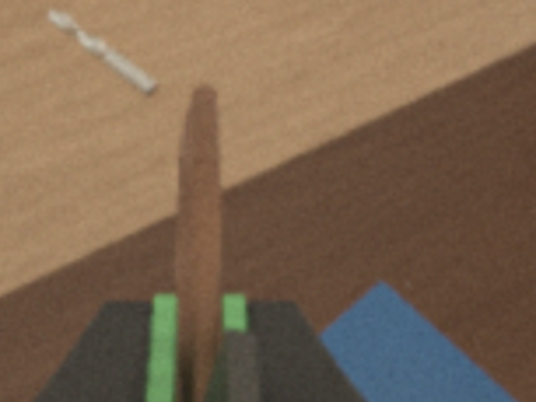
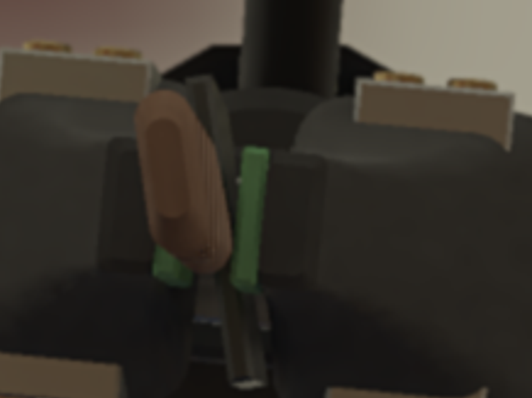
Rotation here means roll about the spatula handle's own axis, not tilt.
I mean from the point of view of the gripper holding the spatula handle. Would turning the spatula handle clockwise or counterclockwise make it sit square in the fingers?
counterclockwise
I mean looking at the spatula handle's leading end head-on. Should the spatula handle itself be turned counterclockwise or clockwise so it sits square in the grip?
clockwise
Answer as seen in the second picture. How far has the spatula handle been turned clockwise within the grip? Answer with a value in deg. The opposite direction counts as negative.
-14
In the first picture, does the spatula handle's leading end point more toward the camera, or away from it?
away
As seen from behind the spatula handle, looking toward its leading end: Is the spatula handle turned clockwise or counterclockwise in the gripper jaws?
clockwise
